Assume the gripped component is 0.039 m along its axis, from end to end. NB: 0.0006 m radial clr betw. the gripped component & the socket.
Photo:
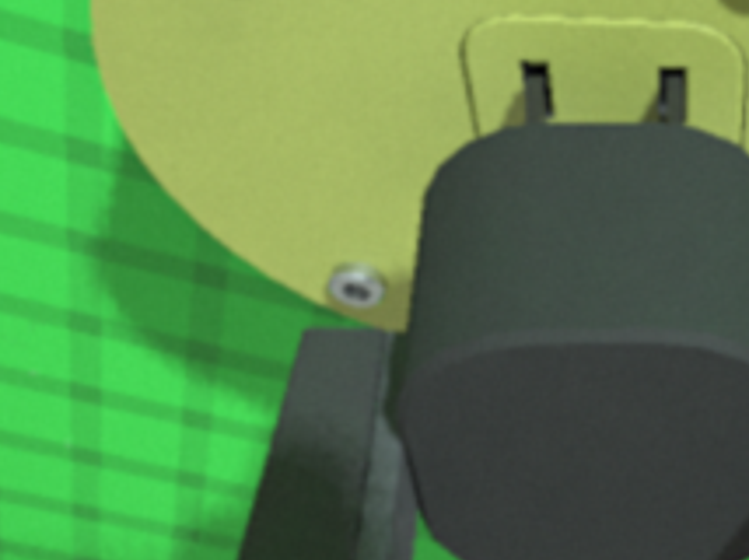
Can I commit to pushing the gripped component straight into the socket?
Not yet. Swing the gripped component's tail end 3.8° left and 5.9° away from the camera, pivoting on its tip. Then guide it straight in.
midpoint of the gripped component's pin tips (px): (607, 141)
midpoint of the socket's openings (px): (608, 130)
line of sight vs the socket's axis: 47.7°
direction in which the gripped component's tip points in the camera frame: [-0.04, -0.80, 0.60]
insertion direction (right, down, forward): [0.04, -0.85, 0.52]
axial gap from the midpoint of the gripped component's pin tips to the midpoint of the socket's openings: 1 mm
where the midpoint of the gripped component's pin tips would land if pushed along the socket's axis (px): (608, 130)
